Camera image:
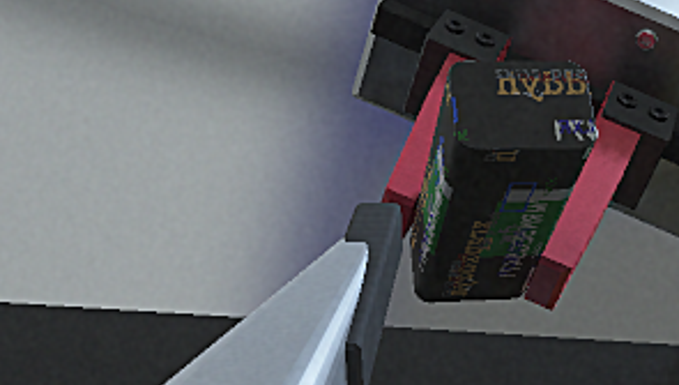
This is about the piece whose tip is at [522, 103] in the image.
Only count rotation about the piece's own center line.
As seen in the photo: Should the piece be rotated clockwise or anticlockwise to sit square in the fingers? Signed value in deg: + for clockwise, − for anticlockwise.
+28

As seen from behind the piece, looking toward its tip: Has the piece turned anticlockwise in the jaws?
no
